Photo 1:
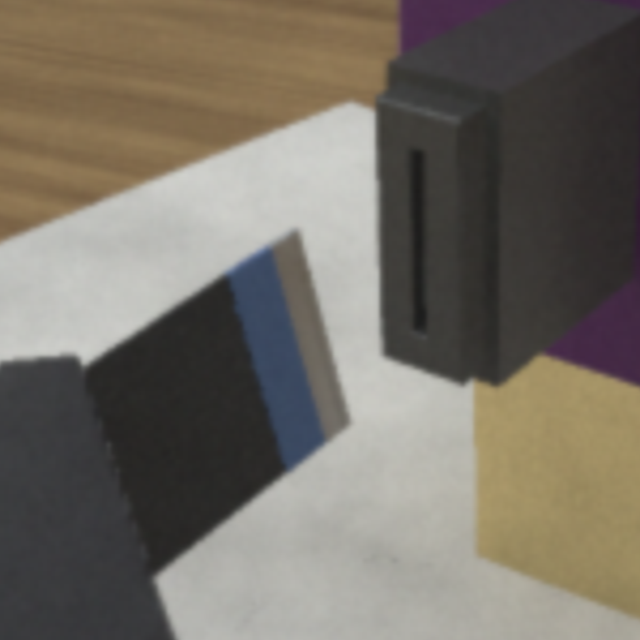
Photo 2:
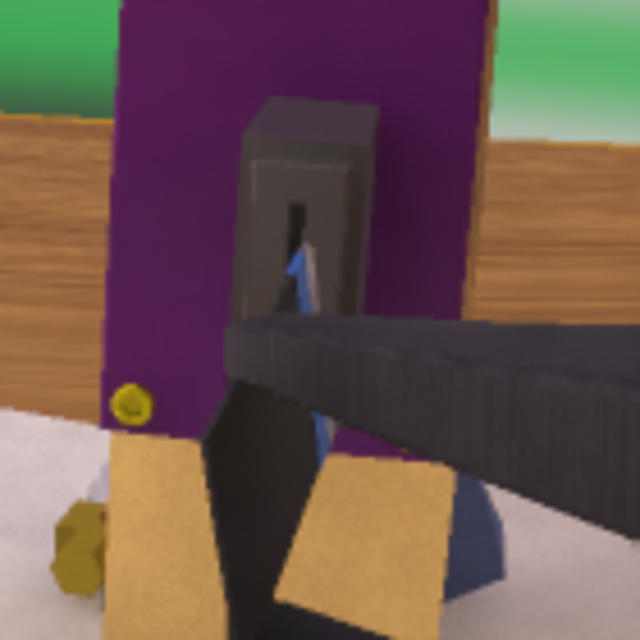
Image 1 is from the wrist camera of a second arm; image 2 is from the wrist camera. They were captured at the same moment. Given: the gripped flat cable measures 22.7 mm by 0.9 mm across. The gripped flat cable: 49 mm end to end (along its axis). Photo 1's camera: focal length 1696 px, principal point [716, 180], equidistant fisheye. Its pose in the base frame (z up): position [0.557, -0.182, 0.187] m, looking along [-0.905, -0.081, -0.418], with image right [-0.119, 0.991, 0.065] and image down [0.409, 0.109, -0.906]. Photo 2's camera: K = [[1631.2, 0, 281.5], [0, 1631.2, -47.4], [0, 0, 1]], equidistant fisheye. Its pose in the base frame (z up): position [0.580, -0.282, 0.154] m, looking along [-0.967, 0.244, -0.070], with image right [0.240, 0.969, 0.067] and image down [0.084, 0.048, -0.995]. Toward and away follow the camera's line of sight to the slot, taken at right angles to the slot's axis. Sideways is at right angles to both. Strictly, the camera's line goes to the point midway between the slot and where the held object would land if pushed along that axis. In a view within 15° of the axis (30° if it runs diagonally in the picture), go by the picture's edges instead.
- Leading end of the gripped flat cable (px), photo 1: [322, 328]
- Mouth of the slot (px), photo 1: [417, 245]
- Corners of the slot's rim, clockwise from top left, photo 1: [410, 149], [422, 153], [424, 336], [413, 333]
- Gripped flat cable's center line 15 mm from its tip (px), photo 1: [220, 402]
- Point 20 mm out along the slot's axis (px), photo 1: [308, 317]
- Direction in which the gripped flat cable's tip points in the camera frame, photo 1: [0.52, -0.42, 0.75]
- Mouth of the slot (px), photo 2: [291, 295]
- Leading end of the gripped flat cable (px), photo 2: [319, 338]
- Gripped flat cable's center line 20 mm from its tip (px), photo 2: [286, 415]
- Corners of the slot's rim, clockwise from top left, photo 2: [291, 204], [304, 205], [291, 384], [278, 383]
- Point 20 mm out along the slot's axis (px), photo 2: [274, 343]
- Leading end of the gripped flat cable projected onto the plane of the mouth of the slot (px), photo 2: [334, 281]
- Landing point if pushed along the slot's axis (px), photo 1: [455, 239]
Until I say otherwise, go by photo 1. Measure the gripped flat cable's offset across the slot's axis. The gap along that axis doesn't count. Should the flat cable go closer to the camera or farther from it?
Farther
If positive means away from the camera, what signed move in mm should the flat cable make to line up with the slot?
+5.4 mm
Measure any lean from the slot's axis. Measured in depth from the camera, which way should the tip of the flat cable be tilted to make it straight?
Away from the camera
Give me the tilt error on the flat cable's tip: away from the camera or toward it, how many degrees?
Toward the camera, 7°
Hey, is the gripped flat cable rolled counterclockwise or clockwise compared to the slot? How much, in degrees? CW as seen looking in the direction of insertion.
Counterclockwise, 10°
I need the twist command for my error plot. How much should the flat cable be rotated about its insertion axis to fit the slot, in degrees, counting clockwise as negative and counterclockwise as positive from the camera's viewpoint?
-10°
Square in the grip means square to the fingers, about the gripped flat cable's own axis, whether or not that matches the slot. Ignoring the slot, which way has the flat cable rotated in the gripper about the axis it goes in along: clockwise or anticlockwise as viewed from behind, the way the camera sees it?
anticlockwise
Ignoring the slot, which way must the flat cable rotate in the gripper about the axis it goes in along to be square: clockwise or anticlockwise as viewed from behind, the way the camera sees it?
clockwise
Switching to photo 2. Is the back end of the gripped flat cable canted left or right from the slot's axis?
Left
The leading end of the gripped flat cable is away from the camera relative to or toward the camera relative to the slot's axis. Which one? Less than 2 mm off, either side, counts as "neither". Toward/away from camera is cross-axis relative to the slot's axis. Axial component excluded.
Toward
